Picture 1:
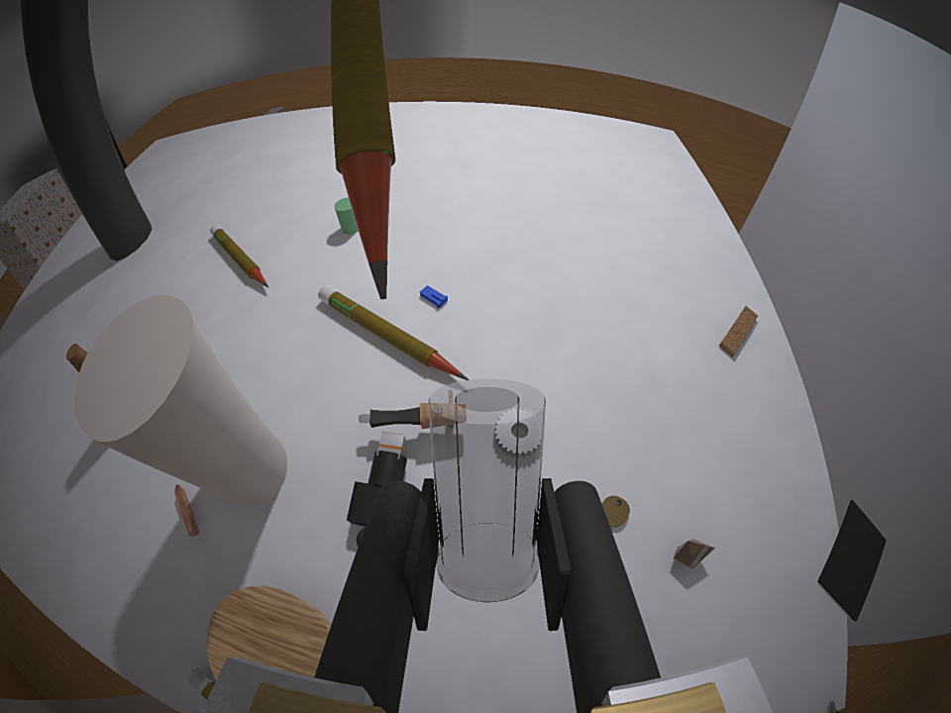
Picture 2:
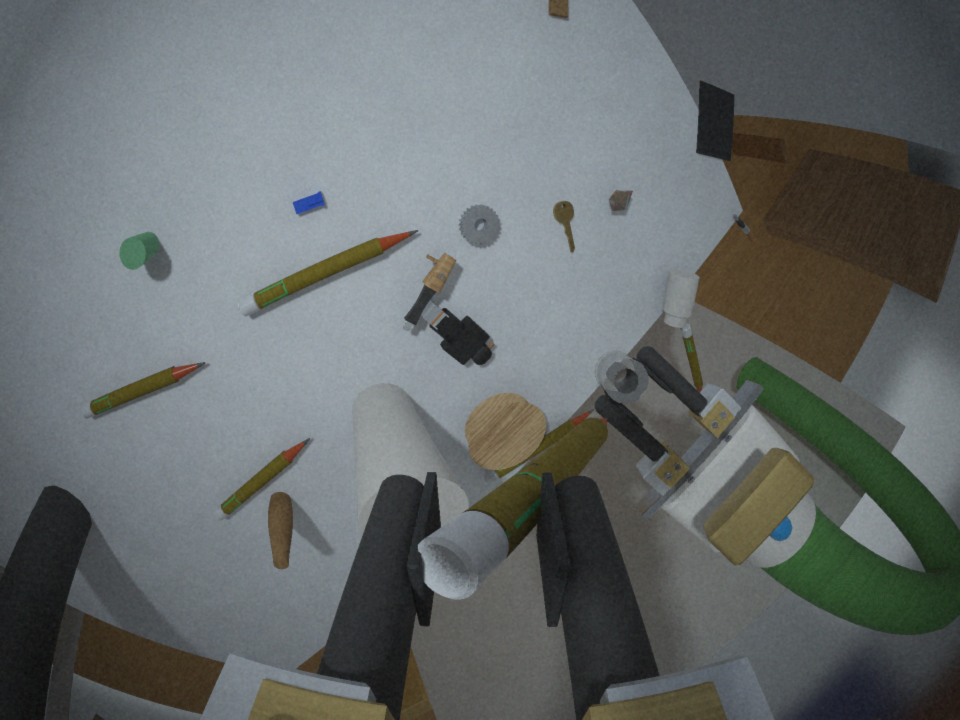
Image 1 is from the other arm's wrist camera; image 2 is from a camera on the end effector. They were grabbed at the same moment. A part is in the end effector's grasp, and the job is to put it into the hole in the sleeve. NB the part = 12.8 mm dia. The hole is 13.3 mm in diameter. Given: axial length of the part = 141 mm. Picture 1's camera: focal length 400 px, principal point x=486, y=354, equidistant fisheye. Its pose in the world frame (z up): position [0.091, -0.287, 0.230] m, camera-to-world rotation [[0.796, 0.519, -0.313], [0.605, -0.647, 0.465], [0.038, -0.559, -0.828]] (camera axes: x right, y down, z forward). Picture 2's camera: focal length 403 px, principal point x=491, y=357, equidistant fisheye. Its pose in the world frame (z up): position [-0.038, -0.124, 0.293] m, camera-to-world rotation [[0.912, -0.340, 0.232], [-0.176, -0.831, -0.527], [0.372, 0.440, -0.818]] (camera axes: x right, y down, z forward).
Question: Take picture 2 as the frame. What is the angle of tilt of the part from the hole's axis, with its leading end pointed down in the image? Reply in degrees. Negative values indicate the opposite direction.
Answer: 1
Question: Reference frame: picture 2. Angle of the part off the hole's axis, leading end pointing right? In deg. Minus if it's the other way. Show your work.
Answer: Leading end at x=606, y=418
50 mm back along its center line: x=580, y=444
If it were straight, that would be at x=619, y=449
The difference has a component of 38.6 px left
At about 2.71 px/mm, that's 38.6 / 2.71 = 14.2 mm
Its back end leans asin(14.2 / 50) = 16° that way, so its leading end points right
=> 16
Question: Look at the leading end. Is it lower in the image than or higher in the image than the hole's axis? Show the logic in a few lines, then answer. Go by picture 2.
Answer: Leading end at x=606, y=418, hole at x=626, y=381
Gap along the axis ≈ 21.0 mm
Pushed straight in, it lands at x=602, y=410
Its miss has a component of 29.2 px down in the image
Scale that way ≈ 1.86 px/mm
Offset = 29.2 / 1.86 = 15.7 mm
=> lower
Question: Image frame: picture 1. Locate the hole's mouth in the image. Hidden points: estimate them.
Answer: x=487, y=398
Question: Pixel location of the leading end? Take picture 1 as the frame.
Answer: x=383, y=298
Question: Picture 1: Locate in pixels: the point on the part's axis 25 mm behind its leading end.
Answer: x=367, y=182
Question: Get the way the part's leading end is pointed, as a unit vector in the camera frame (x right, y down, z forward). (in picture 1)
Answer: [0.17, 0.98, 0.05]
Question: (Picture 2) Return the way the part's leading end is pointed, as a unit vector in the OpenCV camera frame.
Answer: [0.45, -0.05, 0.89]
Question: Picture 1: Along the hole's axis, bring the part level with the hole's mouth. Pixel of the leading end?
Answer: x=391, y=398
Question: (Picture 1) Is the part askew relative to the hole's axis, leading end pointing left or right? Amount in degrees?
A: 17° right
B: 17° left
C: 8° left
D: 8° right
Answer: D
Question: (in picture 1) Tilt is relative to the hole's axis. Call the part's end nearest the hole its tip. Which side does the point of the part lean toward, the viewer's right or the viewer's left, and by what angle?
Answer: The viewer's right, 8°
